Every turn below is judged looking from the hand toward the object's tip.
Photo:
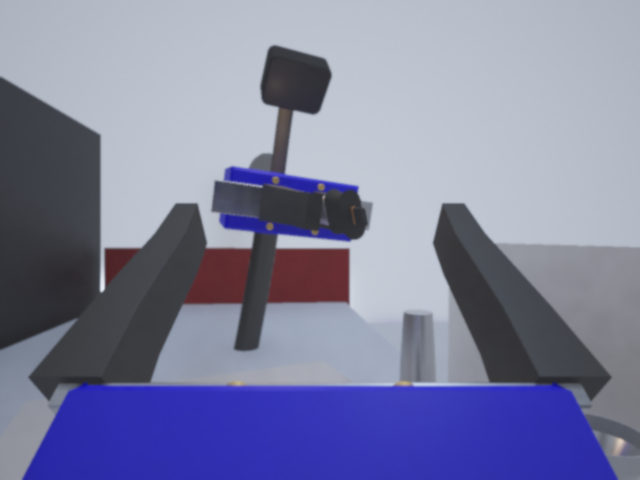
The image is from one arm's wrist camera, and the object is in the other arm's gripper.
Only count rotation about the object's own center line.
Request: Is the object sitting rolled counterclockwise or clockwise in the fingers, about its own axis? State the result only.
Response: clockwise
